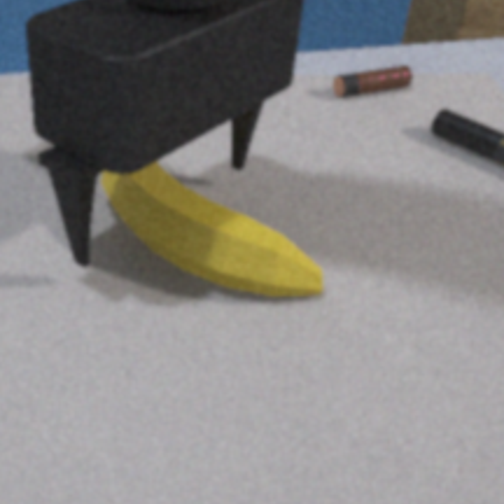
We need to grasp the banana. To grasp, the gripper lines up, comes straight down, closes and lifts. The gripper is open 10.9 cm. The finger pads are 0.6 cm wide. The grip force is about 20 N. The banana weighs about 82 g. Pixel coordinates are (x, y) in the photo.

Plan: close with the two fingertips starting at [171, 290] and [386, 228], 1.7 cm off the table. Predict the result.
It slips out of the fingers as they lift.
